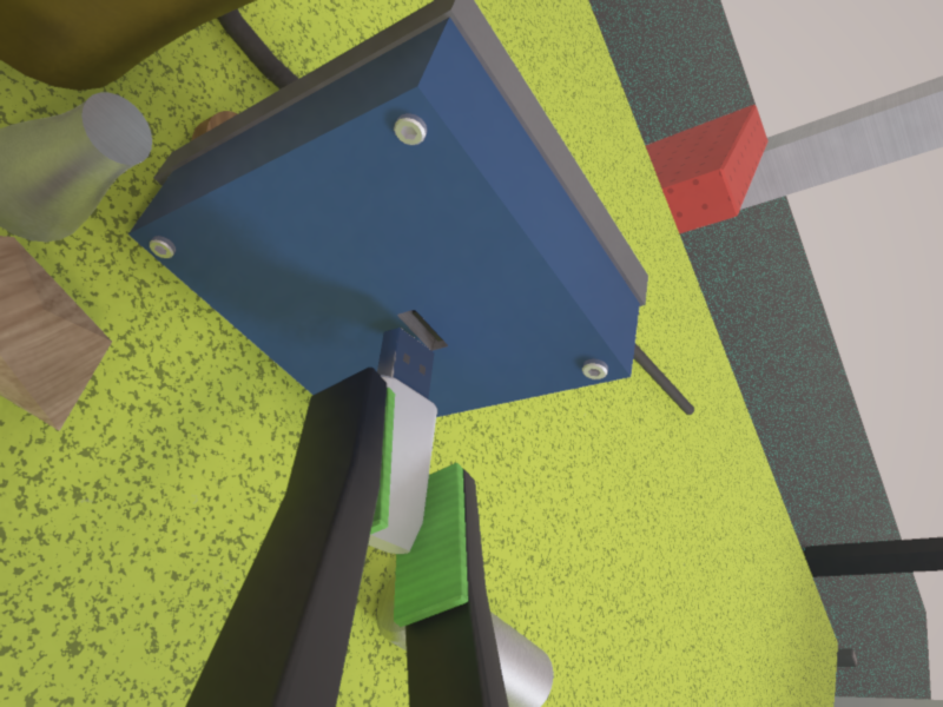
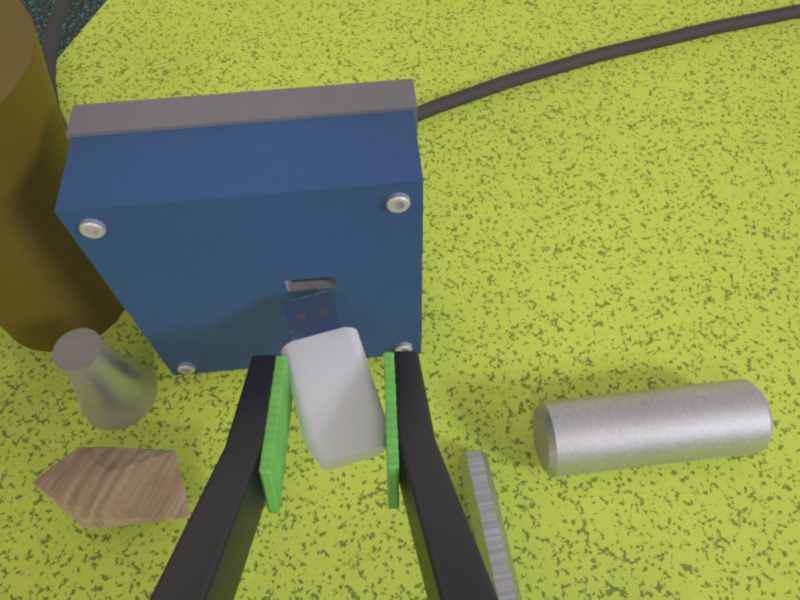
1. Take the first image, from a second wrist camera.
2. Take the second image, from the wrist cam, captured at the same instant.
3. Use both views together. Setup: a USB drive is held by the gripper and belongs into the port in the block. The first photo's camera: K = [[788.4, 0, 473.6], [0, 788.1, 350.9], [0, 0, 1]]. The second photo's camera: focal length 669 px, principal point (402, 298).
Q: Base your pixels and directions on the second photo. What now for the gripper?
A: Swing the USB drive's back end 12.5 deg left, pivoting on its tip. Shift the USB drive 1.0 mm right and 1.7 mm closer to the camera. Then guide it straight in.
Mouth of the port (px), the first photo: (423, 330)
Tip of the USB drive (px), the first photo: (409, 342)
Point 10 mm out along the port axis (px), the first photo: (410, 367)
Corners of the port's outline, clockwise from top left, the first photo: (396, 314), (414, 309), (449, 346), (431, 350)
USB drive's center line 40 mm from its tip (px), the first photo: (381, 530)
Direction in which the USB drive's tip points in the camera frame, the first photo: [0.09, -0.88, 0.46]
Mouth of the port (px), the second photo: (311, 284)
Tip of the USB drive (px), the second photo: (307, 300)
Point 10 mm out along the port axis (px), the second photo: (312, 318)
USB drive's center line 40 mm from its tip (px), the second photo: (350, 448)
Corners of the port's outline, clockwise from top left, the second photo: (284, 280), (335, 276), (337, 287), (287, 291)
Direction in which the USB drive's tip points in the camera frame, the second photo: [-0.31, -0.81, 0.50]
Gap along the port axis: 3.7 mm
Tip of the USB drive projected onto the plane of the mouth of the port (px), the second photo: (307, 287)
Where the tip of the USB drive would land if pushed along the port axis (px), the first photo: (414, 328)
